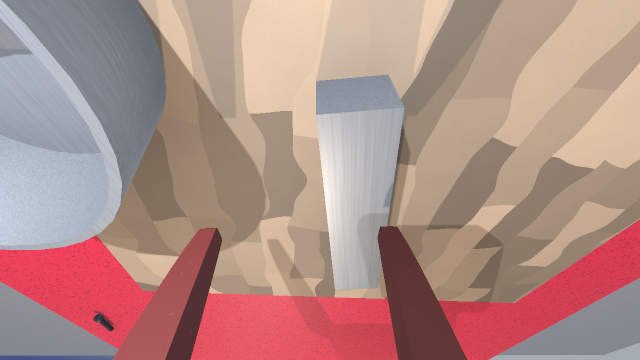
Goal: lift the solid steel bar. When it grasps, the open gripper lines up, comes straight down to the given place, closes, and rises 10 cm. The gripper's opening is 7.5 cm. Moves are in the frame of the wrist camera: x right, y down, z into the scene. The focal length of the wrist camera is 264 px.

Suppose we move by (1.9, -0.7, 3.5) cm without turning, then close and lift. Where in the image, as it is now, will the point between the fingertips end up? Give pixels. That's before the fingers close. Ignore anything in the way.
(335, 208)

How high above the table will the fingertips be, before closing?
0.7 cm

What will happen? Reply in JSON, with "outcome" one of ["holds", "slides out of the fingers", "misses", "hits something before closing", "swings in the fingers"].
{"outcome": "holds"}

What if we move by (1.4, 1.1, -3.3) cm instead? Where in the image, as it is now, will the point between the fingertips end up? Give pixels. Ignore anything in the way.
(332, 282)
